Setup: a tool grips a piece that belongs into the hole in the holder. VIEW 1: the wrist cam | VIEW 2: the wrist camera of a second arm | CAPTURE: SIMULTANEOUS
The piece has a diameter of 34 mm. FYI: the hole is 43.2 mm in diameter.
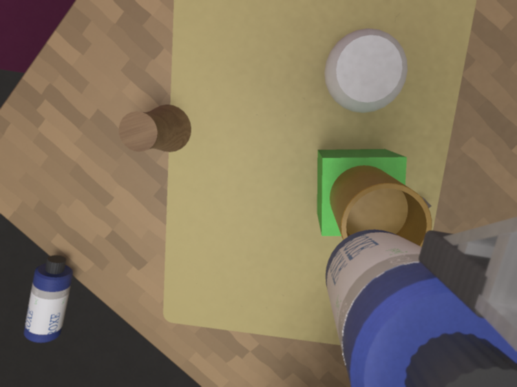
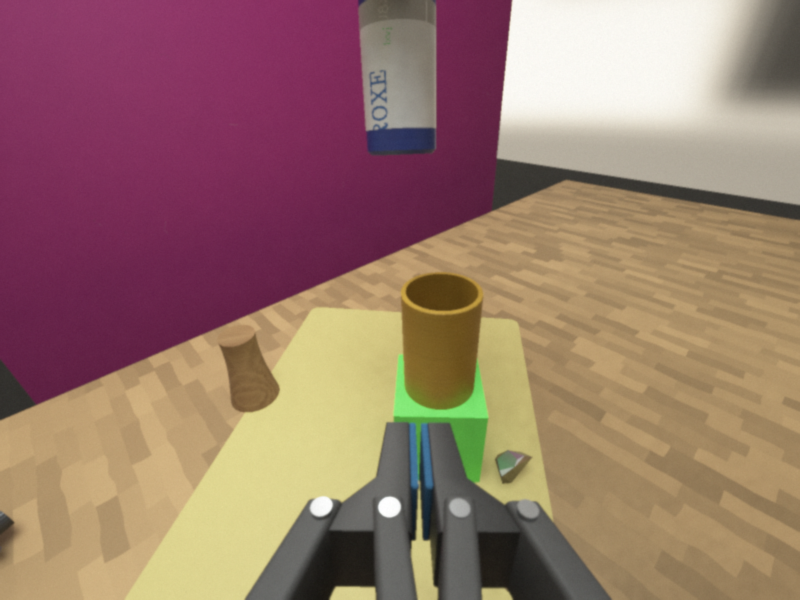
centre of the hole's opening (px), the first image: (386, 226)
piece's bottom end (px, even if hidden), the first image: (373, 276)
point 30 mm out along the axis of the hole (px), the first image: (400, 244)
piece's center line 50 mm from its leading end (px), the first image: (414, 327)
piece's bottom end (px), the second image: (401, 154)
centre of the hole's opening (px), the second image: (441, 290)
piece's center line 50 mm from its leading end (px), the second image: (397, 35)
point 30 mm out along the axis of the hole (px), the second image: (443, 244)
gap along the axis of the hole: 76.8 mm
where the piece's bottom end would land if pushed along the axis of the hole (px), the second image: (405, 287)
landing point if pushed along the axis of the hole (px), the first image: (346, 218)
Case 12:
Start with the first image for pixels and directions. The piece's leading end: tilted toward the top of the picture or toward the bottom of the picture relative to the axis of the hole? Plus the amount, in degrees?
down, 11°
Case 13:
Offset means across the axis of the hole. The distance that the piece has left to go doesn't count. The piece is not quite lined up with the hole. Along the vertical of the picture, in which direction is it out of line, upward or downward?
Upward
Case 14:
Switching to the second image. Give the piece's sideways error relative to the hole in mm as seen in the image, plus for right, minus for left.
-21.7 mm
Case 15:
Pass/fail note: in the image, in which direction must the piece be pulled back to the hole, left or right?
Right
